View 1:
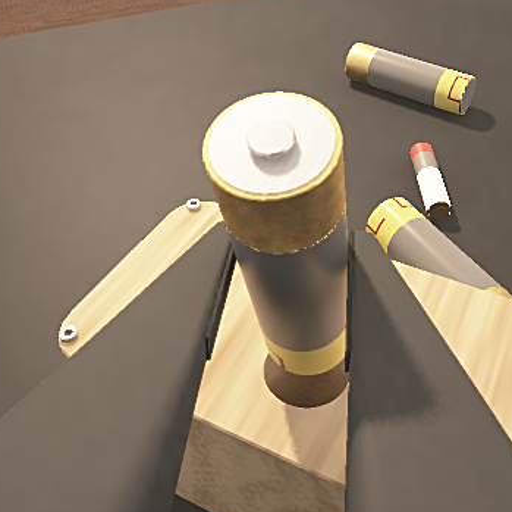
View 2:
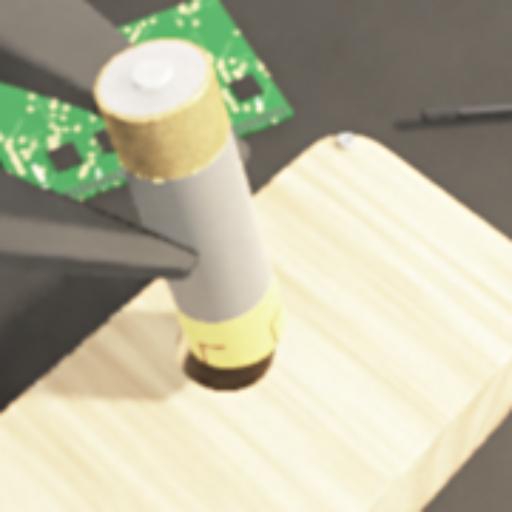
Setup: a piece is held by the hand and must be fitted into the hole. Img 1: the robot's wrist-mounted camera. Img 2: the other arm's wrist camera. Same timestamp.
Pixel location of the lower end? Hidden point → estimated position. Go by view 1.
(308, 332)
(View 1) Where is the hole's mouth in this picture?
(306, 369)
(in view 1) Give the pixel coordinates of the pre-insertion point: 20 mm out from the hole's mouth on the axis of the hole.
(307, 315)
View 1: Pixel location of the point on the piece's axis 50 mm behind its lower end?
(286, 216)
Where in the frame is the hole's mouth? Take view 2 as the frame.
(226, 347)
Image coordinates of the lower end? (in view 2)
(236, 326)
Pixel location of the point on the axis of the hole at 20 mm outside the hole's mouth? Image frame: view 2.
(227, 300)
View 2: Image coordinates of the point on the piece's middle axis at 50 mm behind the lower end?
(179, 158)
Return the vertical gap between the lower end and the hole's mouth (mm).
11.1 mm
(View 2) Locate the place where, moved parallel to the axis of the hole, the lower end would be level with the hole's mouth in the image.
(235, 352)
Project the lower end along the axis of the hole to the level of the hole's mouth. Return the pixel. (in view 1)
(308, 361)
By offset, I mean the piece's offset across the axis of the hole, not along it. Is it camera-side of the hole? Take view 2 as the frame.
Yes.
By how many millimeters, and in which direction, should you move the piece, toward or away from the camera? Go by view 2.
1.0 mm away from the camera
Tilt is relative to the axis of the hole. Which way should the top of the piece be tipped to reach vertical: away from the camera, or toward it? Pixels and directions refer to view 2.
toward
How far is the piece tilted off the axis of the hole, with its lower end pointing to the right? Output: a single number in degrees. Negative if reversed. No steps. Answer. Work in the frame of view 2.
13
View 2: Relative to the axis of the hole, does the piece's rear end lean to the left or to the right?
Left
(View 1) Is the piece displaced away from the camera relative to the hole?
Yes
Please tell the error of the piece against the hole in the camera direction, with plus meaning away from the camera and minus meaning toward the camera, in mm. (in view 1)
+2.3 mm
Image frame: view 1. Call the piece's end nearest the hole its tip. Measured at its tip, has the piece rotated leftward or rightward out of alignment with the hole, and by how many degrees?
Rightward, 5°
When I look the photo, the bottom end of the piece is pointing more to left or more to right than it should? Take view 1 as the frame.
right
